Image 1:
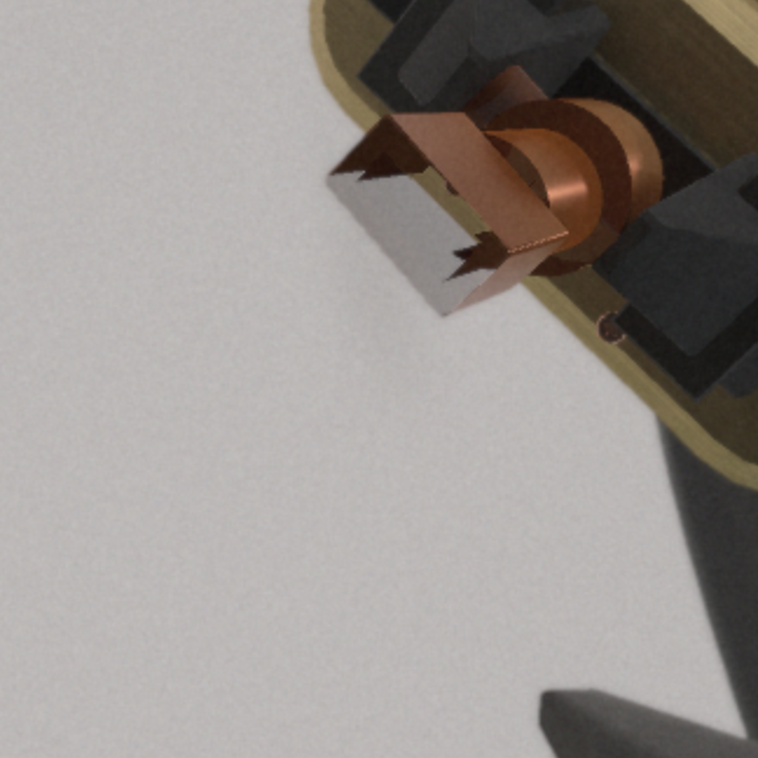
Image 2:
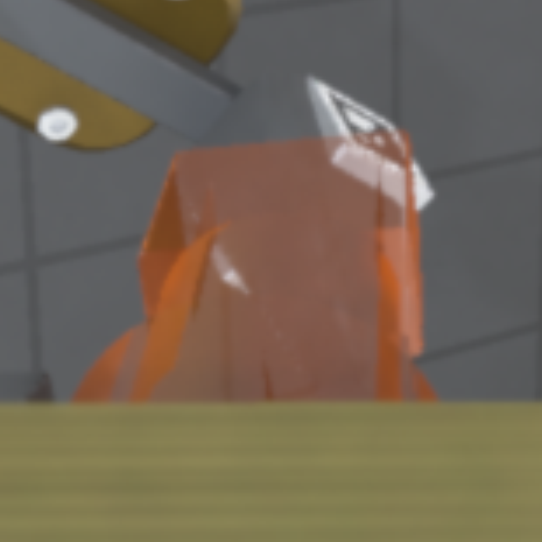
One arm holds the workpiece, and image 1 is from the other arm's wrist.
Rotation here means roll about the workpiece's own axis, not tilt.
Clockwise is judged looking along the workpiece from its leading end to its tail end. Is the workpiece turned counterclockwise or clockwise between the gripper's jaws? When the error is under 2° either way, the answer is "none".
Clockwise
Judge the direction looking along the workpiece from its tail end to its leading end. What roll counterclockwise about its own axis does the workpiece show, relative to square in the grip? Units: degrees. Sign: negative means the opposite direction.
5.2
